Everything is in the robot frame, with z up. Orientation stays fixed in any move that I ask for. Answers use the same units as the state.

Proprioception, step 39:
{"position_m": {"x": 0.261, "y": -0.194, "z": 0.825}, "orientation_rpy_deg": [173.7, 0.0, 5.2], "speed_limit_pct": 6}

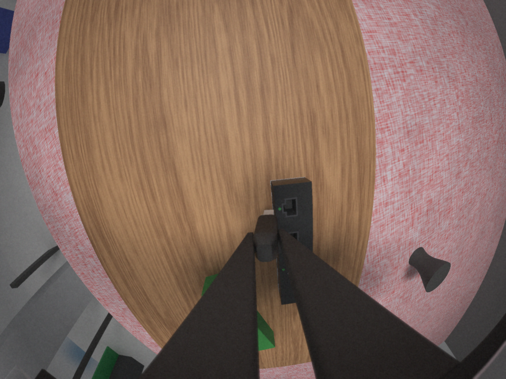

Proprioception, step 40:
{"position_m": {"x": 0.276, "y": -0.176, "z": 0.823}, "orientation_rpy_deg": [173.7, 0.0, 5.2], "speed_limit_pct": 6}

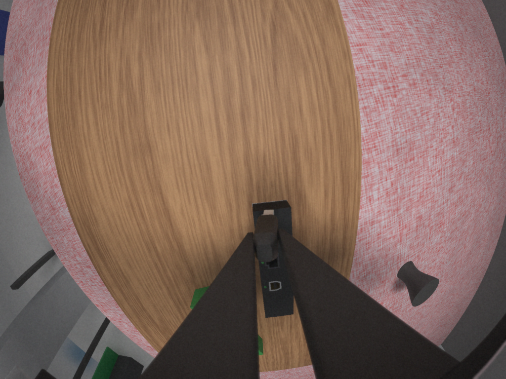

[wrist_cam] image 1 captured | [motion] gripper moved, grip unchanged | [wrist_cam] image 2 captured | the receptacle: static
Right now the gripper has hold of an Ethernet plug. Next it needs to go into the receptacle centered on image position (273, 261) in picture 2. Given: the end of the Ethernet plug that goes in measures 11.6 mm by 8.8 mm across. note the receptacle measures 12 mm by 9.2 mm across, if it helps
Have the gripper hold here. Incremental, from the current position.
{"x": 0.000, "y": 0.000, "z": 0.000}
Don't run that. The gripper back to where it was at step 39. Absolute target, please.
{"x": 0.261, "y": -0.194, "z": 0.825}
